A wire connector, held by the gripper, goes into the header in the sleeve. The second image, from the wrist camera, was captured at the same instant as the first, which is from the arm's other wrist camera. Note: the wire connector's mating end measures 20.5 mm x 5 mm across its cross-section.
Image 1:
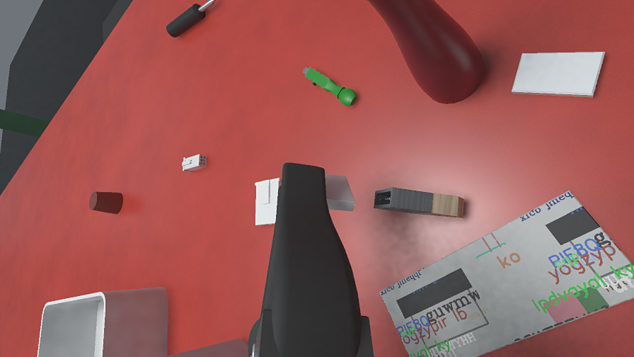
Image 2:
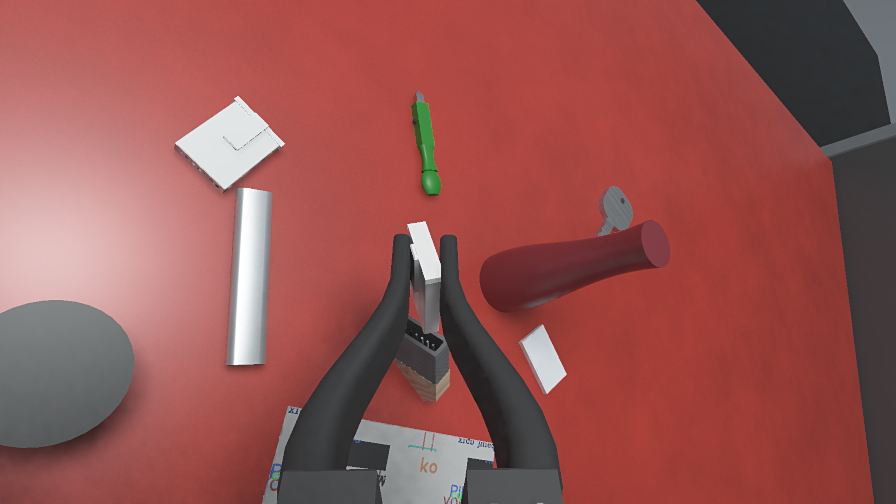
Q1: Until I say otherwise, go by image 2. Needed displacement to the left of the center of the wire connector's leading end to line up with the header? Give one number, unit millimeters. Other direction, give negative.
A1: +2.9

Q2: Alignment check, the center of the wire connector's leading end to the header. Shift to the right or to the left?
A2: Left

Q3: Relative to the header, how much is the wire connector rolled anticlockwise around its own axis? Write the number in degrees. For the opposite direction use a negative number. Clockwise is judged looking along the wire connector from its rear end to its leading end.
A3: -37

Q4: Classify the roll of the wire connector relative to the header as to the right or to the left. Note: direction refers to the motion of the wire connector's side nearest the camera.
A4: Left

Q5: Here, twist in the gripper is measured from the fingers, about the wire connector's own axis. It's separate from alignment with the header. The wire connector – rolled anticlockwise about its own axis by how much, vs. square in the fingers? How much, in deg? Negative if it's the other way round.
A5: +15

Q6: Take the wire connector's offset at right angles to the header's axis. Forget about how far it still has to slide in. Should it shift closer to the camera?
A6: No

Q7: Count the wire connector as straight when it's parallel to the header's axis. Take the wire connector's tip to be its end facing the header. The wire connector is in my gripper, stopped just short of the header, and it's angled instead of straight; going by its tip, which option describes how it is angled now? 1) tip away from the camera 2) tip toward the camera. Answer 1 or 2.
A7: 1

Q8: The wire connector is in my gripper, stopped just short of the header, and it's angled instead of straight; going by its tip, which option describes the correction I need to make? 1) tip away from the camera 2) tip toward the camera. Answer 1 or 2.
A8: 2
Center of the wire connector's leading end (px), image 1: (349, 193)
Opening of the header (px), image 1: (382, 198)
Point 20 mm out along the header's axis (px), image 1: (338, 192)
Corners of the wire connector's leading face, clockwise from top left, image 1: (346, 175), (355, 202), (352, 212), (343, 185)
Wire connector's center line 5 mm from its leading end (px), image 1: (338, 191)
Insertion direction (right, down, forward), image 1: [0.98, 0.14, 0.12]
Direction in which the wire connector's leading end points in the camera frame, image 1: [0.97, 0.11, 0.20]
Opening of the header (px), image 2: (416, 331)
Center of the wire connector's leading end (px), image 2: (423, 307)
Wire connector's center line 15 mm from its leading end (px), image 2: (424, 278)
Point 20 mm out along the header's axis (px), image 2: (414, 294)
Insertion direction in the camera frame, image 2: [-0.01, 0.73, 0.69]
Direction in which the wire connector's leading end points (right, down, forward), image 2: [-0.05, 0.67, 0.74]
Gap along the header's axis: 16.2 mm
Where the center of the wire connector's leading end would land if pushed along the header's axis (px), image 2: (424, 337)
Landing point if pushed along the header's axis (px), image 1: (385, 198)

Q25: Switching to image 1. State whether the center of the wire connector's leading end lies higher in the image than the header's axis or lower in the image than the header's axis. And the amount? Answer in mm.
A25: 0.4 mm higher
